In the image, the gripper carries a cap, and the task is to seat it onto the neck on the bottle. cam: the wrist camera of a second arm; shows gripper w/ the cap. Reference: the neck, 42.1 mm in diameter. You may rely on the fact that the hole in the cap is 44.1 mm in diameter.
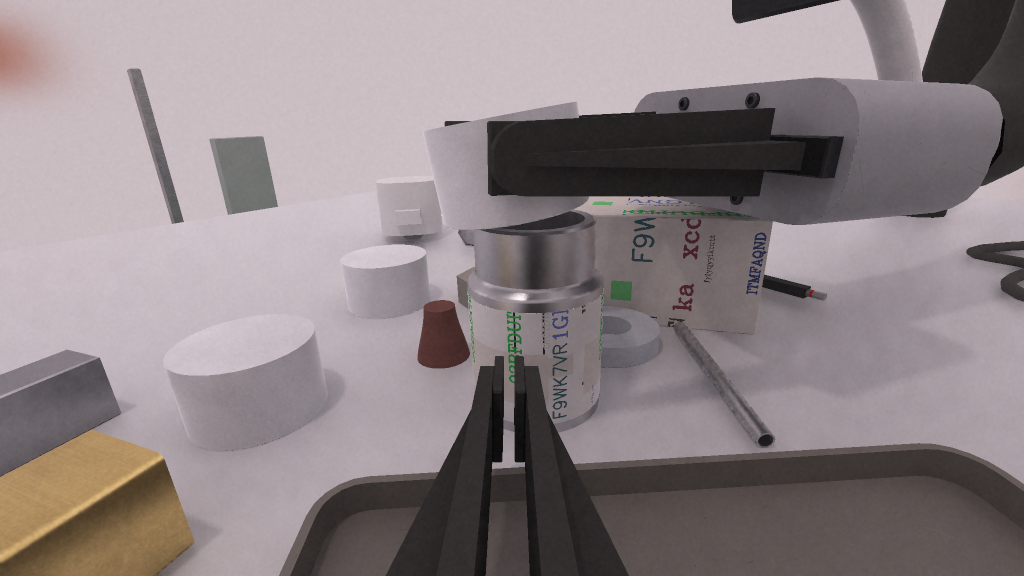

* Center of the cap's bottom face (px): (516, 209)
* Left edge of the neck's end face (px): (475, 219)
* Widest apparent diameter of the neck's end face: 119 px
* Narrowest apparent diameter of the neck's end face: 25 px
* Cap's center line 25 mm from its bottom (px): (502, 131)
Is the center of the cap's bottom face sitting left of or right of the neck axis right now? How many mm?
Left, 6.0 mm
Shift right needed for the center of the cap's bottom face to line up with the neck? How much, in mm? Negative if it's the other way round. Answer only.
6.0
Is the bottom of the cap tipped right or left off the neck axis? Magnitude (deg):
Right, 8°
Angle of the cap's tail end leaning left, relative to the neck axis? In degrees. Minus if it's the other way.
8
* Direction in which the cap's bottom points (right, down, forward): [0.18, 0.92, 0.34]
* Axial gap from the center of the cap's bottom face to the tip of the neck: 3.7 mm
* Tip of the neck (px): (534, 218)
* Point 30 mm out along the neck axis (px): (532, 125)
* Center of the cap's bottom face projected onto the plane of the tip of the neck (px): (516, 220)
